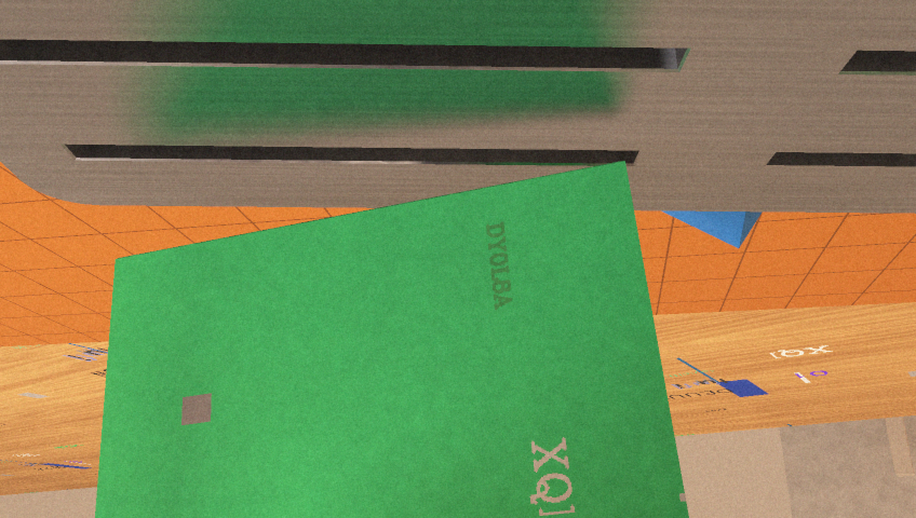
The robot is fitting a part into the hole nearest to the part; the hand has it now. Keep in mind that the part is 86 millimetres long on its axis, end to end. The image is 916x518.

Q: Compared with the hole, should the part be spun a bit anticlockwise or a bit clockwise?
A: clockwise
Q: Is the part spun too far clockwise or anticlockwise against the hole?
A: anticlockwise
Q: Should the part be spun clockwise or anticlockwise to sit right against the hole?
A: clockwise
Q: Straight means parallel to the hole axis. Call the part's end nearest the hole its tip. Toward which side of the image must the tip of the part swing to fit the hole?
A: Right
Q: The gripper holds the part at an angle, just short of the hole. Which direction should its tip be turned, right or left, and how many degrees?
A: Right, 5 degrees
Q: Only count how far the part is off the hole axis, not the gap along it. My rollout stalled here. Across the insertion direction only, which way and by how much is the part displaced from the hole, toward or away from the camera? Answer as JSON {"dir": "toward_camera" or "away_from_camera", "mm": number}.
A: {"dir": "away_from_camera", "mm": 2.9}
